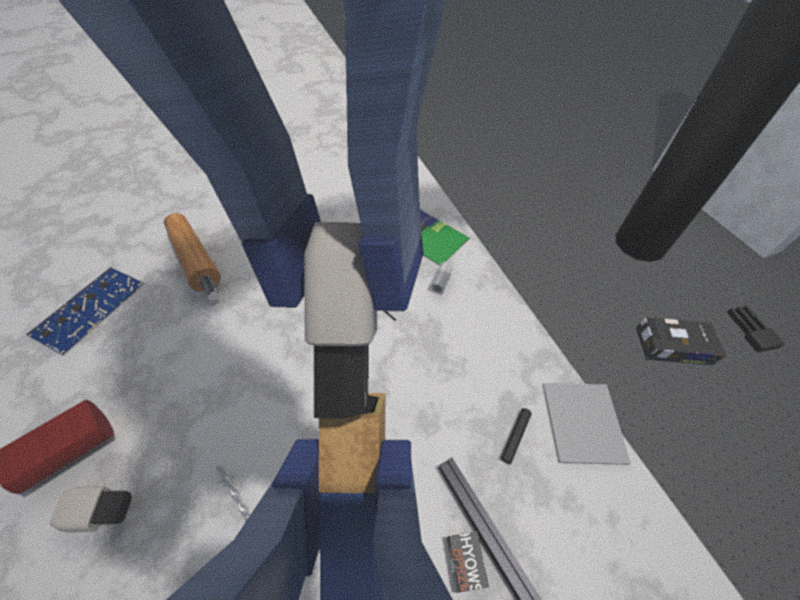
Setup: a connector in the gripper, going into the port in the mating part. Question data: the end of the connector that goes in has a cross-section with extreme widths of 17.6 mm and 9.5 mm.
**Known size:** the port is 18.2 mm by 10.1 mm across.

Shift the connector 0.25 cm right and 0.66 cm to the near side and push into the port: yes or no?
No. That move goes the wrong way. Tilt the connector's tail end 2° to the far side, pivoting on its tip. Move the connector 0.25 cm right and 0.66 cm to the far side. Then guide it straight in.

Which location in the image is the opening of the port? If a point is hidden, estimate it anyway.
(355, 404)

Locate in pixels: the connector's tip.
(344, 404)

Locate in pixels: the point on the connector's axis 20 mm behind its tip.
(344, 312)

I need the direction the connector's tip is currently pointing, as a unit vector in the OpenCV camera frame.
[-0.01, 1.00, 0.06]

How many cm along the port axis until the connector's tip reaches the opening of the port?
0.18 cm

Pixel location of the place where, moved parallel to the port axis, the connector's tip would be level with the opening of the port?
(344, 413)
